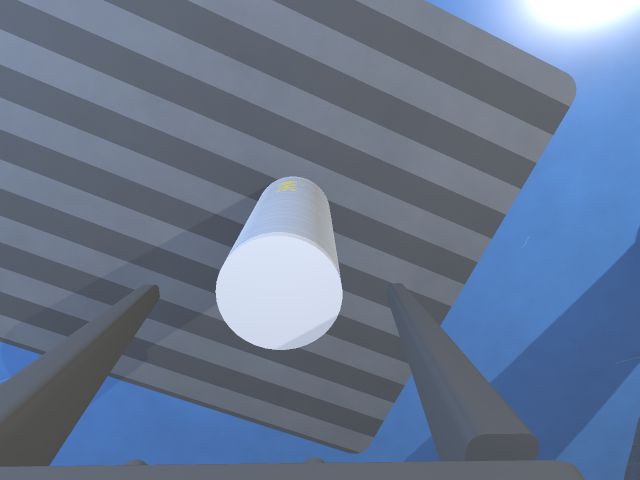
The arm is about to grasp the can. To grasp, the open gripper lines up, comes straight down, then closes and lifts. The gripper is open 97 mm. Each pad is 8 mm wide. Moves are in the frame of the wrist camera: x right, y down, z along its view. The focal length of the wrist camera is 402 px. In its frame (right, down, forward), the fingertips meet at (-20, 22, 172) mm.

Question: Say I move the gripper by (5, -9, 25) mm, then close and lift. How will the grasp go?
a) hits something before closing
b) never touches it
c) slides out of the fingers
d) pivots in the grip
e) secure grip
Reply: e

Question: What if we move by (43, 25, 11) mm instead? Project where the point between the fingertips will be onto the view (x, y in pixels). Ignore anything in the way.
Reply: (370, 342)

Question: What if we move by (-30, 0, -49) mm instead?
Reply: (156, 311)
